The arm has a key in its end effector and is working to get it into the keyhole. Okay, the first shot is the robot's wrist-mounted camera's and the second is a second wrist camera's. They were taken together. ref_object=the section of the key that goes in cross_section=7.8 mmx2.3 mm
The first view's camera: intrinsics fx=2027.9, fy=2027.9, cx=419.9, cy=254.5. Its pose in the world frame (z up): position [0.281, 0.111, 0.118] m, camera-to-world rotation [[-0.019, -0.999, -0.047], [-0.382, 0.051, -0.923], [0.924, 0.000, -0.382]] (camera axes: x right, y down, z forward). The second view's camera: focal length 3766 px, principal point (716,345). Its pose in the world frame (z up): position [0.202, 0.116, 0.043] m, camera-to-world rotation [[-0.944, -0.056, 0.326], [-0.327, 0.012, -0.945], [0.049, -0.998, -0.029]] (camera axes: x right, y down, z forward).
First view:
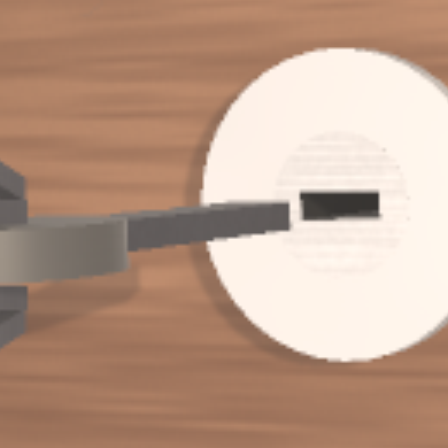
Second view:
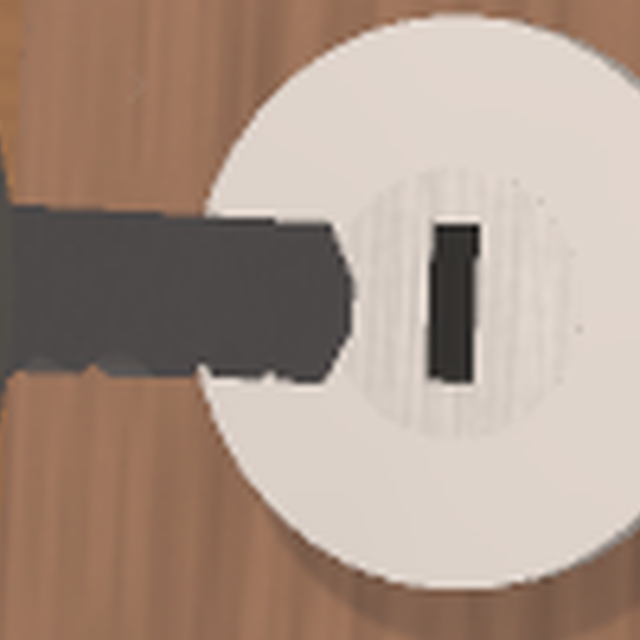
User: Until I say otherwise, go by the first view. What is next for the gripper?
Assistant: It's lined up and straight, so slide it straight in.
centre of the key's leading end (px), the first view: (264,214)
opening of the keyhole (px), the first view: (340,205)
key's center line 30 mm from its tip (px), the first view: (78,236)
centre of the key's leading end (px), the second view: (330,305)
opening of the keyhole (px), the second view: (452,303)
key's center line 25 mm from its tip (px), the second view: (79,304)
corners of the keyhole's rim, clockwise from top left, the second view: (432,222), (480,224), (472,384), (424,381)
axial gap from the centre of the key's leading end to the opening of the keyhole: 15.3 mm
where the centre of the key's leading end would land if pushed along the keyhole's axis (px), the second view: (453,304)
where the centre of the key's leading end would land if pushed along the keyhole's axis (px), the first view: (339,206)
